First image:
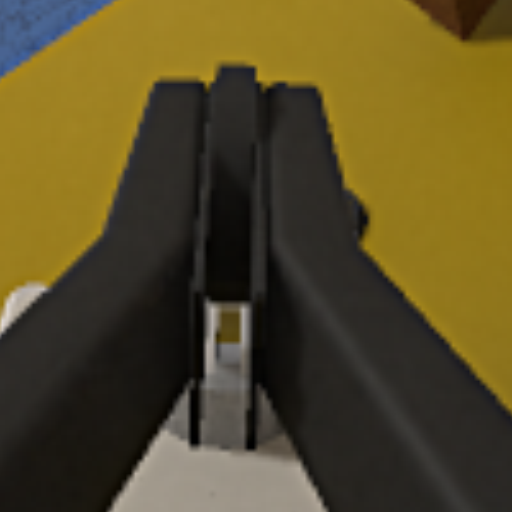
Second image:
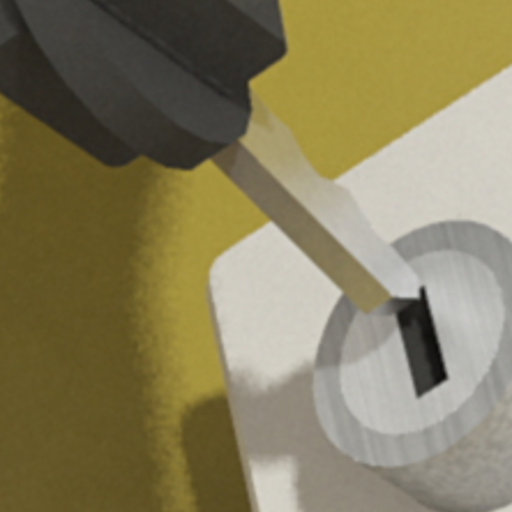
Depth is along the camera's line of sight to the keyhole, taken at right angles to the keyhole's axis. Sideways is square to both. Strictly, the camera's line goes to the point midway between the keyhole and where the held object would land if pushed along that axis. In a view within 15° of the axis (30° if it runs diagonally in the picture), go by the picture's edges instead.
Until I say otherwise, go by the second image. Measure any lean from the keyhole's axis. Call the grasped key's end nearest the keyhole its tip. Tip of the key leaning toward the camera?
Yes

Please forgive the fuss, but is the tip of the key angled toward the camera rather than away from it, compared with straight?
Yes

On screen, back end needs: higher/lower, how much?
Lower, 9.2°

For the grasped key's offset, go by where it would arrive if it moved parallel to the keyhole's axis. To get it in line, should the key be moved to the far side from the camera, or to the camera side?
To the camera side, 3.5 mm.

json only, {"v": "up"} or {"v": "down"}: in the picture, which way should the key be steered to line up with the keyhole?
{"v": "down"}

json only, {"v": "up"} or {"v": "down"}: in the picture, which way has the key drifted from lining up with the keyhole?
{"v": "up"}
